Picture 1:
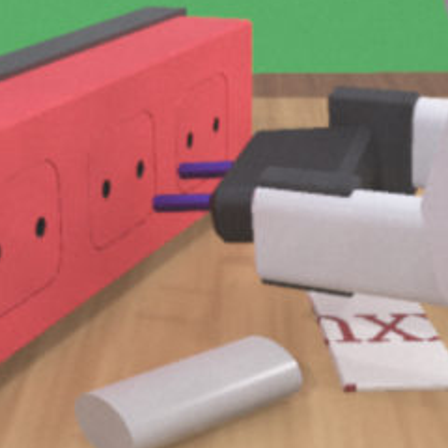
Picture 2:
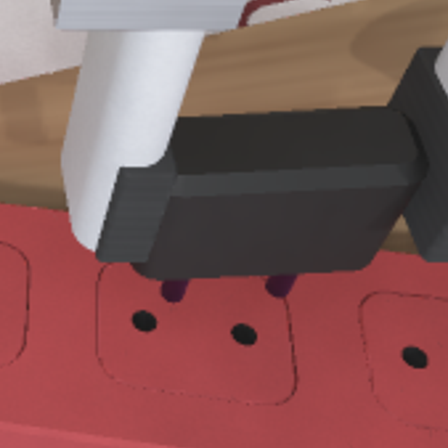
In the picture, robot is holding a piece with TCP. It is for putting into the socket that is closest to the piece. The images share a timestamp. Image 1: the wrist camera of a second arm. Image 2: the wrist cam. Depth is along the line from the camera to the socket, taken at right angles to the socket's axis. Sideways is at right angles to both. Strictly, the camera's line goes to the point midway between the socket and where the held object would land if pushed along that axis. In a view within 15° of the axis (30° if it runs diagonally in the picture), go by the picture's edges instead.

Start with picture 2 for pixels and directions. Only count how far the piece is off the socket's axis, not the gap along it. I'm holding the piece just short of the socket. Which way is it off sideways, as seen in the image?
Right.
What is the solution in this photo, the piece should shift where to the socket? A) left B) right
A
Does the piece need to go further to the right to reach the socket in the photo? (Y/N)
N
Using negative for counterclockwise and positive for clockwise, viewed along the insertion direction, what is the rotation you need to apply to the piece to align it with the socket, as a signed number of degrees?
+9°
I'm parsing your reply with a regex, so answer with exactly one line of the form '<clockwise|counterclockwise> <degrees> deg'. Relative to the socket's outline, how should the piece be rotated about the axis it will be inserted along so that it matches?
clockwise 9 deg
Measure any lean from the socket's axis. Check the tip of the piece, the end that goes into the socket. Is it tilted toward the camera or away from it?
Away from it
